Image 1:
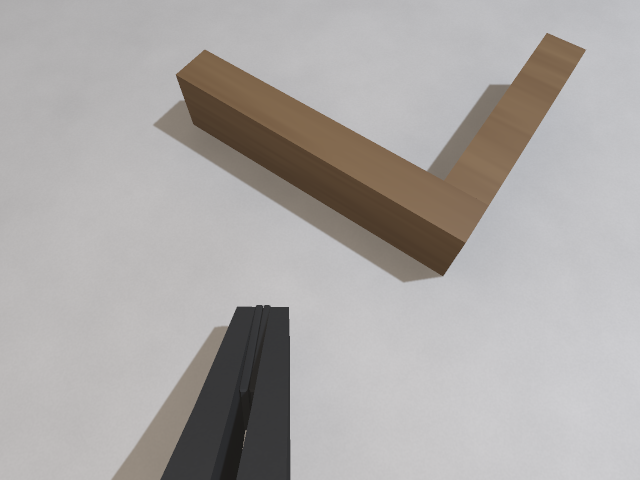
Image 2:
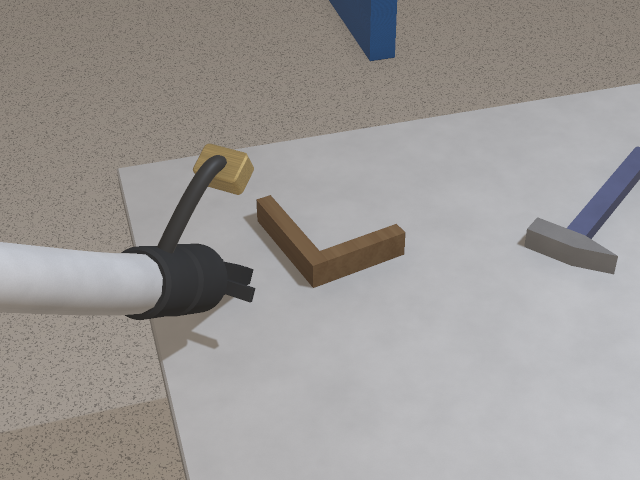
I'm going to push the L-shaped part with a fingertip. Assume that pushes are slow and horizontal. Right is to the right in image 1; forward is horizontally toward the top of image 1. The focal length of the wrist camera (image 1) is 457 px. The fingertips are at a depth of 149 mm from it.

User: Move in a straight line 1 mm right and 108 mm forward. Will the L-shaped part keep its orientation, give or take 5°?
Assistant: No.

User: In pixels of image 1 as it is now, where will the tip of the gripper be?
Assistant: [281, 77]

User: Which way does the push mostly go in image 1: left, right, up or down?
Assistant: up

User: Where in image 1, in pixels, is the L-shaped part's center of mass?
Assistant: [399, 148]

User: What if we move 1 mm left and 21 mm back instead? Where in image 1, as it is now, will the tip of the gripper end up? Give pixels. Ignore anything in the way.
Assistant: [256, 390]
